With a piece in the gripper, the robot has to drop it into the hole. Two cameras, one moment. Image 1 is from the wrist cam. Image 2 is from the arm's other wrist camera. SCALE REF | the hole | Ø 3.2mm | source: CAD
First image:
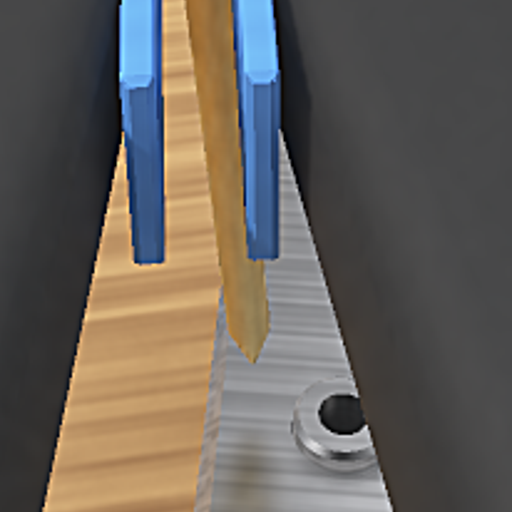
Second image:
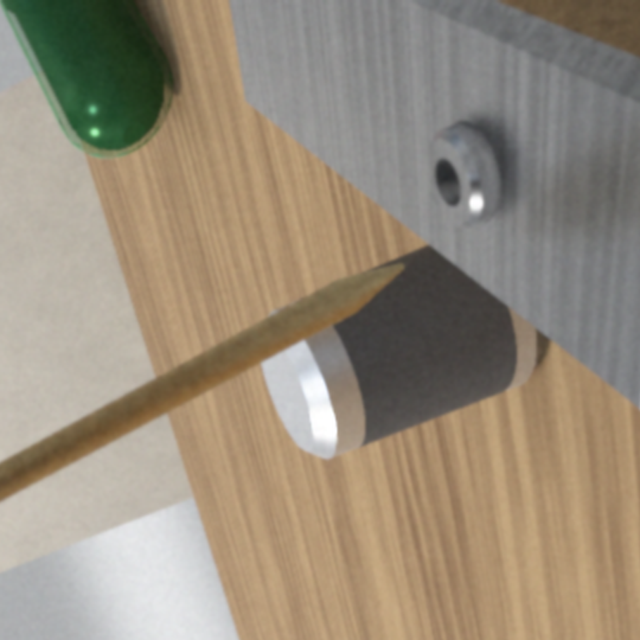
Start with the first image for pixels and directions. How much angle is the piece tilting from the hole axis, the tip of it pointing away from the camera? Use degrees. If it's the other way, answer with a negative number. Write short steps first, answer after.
If it were straight, the piece would be seen about 39° from end-on
It's seen about 32° from end-on
Its tail end leans 39 - 32 = 7° closer to the camera, so its tip points farther from the camera
Answer: 7
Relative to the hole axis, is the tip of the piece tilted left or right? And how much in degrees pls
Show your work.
Tip at [253, 361]
30 mm back along its center line: [216, 48]
If it were straight, that would be at [247, 4]
The difference has a component of 28.4 px left
At about 18.64 px/mm, that's 28.4 / 18.64 = 1.5 mm
Its tail end leans asin(1.5 / 30) = 3° that way, so its tip points right
Answer: right, 3°
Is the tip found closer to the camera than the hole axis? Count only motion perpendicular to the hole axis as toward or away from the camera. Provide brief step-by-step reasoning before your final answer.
The first image: tip at [253, 361], hole at [343, 414]
The second image: tip at [402, 265], hole at [447, 182]
Let g be the gap along the axis, d the offset away from the first image's camera, and s the offset to the right in the first image
s ≈ -5.9 mm
In the first image it looks 2.9 mm out along the axis: 0.6 g + 0.8 d + 0.03 s = 2.9
In the second image it looks 3.9 mm out along the axis: 0.93 g + 0.33 d - 0.19 s = 3.9
Solving: g = 2.2 mm, d = 2.2 mm
Answer: no
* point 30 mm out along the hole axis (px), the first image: [355, 63]
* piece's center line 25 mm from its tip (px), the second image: [77, 440]
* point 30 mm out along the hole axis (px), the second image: [9, 374]
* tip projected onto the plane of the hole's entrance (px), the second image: [436, 251]
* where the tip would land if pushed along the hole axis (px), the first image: [253, 383]
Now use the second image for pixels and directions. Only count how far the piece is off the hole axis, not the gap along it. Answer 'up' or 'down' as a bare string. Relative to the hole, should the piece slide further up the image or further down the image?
up
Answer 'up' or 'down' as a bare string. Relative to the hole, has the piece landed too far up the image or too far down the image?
down
